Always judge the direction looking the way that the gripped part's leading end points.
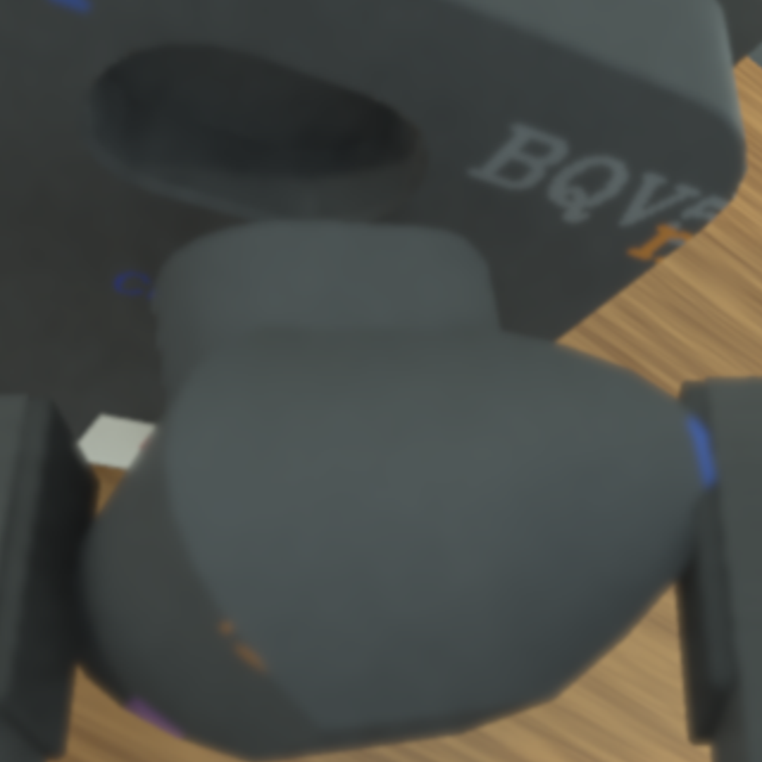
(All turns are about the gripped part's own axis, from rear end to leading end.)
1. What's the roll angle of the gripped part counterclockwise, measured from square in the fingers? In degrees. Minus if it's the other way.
-27
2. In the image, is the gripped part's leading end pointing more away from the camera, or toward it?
Away
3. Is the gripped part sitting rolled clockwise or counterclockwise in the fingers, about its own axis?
Clockwise
